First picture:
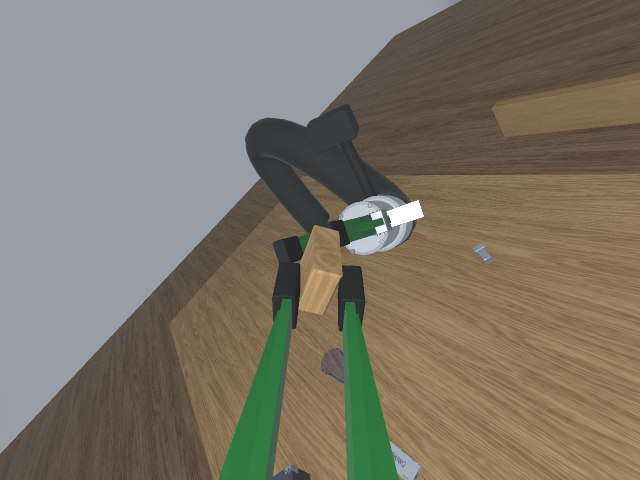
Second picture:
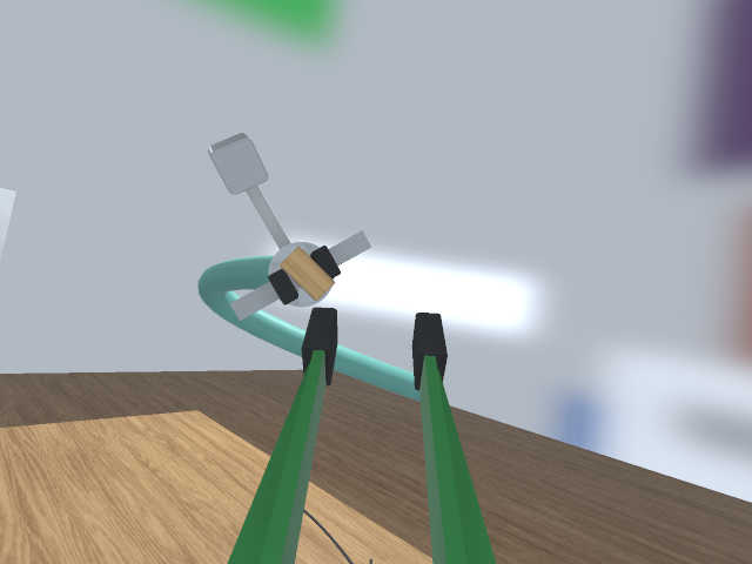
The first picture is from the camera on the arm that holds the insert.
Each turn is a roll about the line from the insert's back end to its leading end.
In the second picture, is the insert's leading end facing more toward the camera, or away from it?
Toward
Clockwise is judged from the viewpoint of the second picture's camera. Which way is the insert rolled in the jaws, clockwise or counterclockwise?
Counterclockwise
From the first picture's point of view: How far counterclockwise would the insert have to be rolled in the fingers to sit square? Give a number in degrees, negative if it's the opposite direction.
15.7
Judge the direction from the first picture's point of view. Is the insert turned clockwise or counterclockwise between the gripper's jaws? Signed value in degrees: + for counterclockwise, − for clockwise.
-15.7
